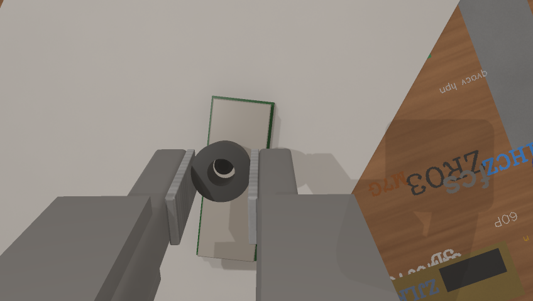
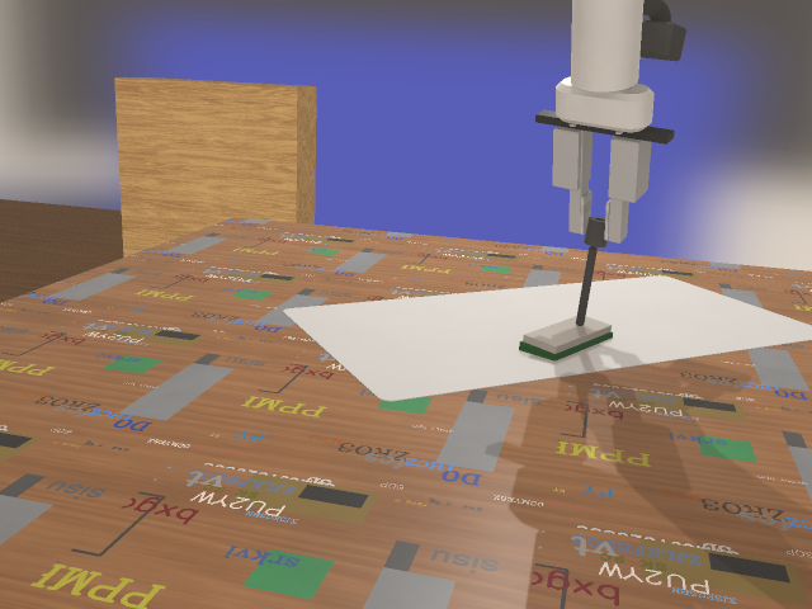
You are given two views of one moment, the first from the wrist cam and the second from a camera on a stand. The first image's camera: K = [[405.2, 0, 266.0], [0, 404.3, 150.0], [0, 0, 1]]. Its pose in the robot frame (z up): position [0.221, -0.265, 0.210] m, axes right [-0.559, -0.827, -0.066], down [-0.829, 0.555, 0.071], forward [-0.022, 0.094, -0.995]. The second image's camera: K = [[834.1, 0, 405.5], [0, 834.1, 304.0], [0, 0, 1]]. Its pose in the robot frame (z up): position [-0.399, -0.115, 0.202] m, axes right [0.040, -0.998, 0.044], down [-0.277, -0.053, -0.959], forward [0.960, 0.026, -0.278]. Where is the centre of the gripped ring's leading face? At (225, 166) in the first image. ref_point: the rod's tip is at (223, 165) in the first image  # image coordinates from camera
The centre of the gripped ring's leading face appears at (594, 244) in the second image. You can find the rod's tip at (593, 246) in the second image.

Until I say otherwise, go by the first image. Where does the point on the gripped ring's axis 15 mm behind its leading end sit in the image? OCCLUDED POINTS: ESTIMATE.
(222, 170)
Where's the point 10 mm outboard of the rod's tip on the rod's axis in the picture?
(220, 169)
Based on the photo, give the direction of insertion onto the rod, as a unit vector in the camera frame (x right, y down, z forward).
[-0.01, -0.08, 1.00]
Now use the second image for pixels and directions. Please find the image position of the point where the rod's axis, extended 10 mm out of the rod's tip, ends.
(595, 233)
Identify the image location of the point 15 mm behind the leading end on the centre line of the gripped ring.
(599, 225)
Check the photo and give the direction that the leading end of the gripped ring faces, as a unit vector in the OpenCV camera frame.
[-0.14, 0.94, 0.32]
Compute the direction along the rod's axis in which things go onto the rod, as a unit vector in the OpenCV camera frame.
[-0.10, 0.94, 0.32]
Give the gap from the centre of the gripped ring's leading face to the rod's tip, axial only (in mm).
2 mm
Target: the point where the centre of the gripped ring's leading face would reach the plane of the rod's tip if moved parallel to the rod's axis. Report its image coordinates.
(594, 246)
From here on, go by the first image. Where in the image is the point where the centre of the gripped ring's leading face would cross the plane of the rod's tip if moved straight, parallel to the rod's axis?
(225, 165)
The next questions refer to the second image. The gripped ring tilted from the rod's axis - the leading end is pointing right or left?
left
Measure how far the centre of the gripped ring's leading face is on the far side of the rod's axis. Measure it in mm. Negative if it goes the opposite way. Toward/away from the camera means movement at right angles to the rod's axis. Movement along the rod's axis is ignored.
0
